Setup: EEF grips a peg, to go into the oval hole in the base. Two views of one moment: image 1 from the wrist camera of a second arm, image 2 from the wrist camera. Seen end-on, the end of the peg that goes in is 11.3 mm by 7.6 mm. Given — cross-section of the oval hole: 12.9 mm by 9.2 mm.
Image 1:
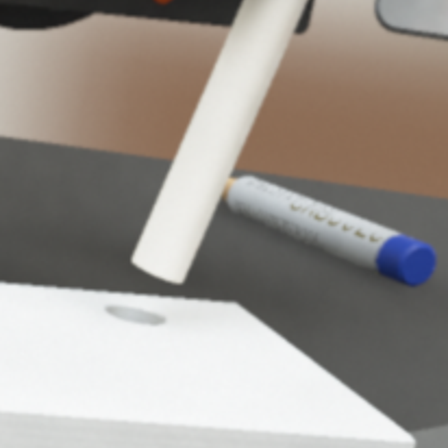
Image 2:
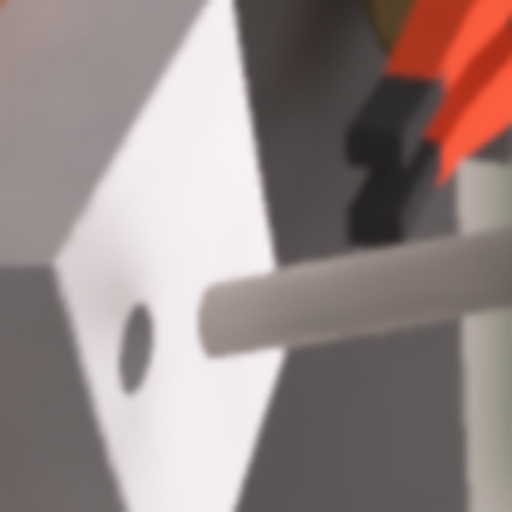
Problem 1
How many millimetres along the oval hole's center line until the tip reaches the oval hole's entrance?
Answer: 8.2 mm
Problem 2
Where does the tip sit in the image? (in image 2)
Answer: (213, 320)
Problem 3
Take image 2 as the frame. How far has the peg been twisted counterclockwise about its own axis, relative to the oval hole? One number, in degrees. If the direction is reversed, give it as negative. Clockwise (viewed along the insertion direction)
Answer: 2
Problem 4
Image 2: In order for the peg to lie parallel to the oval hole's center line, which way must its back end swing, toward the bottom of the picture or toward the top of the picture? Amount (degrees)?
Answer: 10 deg down
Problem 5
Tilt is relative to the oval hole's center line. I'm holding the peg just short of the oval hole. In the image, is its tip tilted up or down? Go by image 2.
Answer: Down
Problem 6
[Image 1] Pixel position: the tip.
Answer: (157, 270)
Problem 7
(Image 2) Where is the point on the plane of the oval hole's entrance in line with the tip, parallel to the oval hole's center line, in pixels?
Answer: (148, 318)
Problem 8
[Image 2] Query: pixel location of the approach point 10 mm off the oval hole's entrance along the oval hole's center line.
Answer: (218, 350)
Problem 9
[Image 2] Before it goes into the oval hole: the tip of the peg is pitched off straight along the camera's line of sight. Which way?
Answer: Away from the lens
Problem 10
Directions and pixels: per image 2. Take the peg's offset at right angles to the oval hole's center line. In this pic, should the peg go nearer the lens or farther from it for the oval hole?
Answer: Nearer
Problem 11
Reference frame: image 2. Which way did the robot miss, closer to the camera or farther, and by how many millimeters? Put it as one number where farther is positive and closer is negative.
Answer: +3.7 mm
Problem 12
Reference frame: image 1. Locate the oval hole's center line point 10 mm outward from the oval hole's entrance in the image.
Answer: (147, 251)
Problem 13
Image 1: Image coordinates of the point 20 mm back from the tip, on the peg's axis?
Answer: (211, 144)
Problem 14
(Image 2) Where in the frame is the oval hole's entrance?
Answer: (137, 348)
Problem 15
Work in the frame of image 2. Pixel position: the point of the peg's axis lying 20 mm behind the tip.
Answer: (370, 292)
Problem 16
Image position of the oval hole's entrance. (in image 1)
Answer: (135, 314)
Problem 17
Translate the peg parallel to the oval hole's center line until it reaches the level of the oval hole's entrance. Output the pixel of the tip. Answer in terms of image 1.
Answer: (146, 322)
